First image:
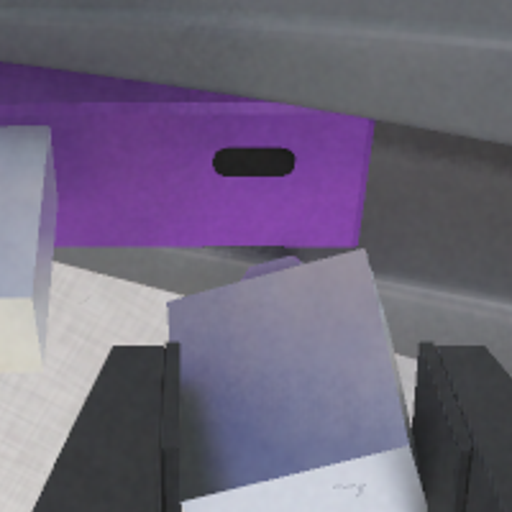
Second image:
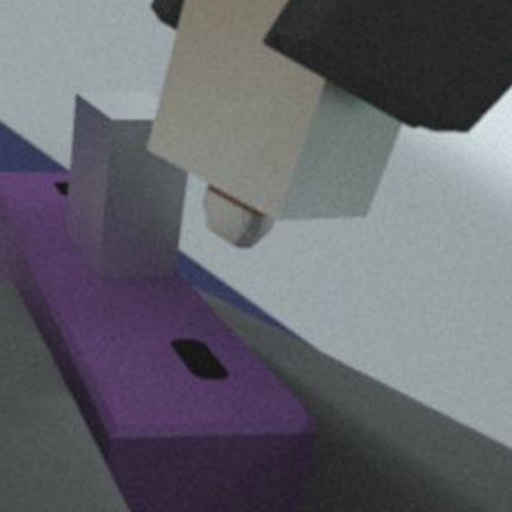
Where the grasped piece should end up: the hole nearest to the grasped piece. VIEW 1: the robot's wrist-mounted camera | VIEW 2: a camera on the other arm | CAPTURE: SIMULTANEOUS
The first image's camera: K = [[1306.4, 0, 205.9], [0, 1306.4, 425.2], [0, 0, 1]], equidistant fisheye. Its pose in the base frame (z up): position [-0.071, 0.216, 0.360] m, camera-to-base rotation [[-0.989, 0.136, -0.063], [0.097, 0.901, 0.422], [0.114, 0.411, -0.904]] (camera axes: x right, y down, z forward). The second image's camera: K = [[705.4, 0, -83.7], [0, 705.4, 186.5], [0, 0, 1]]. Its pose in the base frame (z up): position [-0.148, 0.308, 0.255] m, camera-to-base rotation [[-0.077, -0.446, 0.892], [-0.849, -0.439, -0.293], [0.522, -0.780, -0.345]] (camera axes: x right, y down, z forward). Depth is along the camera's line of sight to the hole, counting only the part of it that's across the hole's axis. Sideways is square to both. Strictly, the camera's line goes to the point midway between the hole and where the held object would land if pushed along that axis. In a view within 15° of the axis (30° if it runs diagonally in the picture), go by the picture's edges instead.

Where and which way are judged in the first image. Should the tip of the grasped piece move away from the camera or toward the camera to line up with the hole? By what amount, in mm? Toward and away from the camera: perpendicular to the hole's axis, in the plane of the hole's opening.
away, 1 mm
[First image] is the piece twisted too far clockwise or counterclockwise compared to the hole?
counterclockwise
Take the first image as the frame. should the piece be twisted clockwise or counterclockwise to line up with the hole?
clockwise
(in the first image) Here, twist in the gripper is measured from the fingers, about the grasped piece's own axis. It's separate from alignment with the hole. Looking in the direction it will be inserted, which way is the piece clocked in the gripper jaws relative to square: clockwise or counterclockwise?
Counterclockwise
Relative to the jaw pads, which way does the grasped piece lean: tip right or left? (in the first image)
left
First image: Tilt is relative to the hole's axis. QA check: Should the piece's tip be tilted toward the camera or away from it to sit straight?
The tip should be tilted 6° toward the camera.
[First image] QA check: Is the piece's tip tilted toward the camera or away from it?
The tip is tilted 6° away from the camera.
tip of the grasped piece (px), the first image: [273, 269]
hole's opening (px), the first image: [254, 162]
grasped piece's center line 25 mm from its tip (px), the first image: [304, 472]
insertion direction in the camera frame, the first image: [-0.01, -0.83, 0.56]
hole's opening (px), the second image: [198, 358]
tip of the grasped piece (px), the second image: [229, 237]
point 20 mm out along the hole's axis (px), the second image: [223, 191]
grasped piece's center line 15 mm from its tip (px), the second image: [273, 98]
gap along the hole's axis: 15 mm
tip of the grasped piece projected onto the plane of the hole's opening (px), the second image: [209, 364]
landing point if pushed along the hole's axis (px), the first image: [267, 157]
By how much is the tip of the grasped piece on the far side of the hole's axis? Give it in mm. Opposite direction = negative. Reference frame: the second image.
-1
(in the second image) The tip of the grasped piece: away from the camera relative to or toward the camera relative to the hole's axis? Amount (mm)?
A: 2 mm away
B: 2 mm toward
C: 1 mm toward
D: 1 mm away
C
